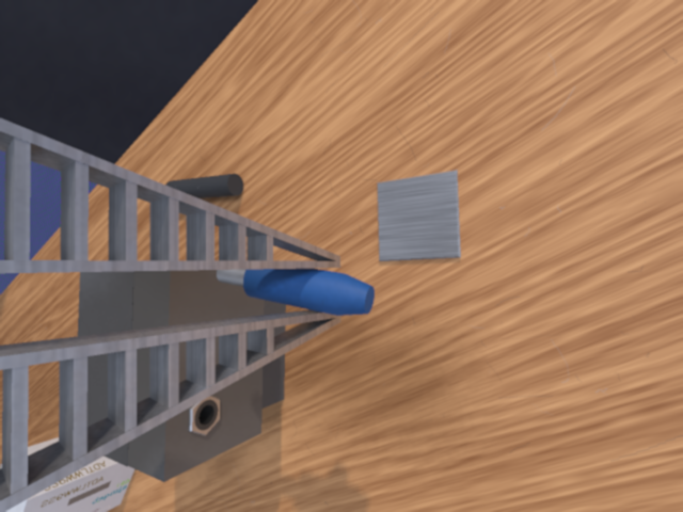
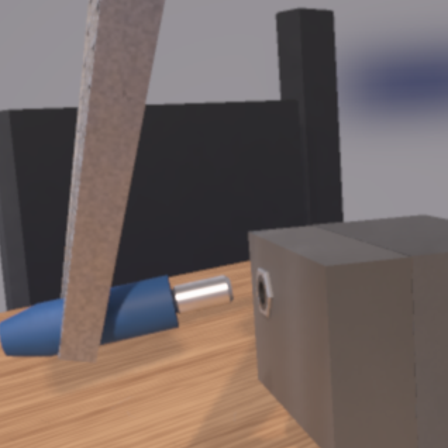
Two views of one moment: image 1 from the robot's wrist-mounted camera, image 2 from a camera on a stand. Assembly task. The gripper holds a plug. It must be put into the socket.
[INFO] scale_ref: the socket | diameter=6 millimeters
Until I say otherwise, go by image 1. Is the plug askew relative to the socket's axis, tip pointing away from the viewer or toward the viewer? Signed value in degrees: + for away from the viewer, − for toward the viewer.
-10
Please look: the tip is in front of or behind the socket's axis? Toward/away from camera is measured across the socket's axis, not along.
In front
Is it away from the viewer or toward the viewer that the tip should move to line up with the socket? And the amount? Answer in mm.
Away, 22.0 mm
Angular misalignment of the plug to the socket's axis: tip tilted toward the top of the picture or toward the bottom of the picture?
Up
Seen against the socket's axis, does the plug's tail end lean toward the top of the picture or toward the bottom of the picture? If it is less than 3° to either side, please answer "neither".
Down
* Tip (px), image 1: (221, 271)
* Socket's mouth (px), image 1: (206, 414)
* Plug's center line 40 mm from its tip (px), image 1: (360, 298)
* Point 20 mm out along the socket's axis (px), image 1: (255, 428)
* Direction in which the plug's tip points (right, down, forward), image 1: [-0.91, -0.14, 0.39]
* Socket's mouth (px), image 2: (261, 292)
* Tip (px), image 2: (231, 288)
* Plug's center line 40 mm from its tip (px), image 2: (16, 336)
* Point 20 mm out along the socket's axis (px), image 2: (180, 302)
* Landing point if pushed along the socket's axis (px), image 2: (316, 279)
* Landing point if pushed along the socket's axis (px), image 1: (180, 271)
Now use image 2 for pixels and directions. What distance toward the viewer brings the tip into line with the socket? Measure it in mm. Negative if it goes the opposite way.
-45.3
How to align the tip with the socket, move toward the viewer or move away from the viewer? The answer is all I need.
Away
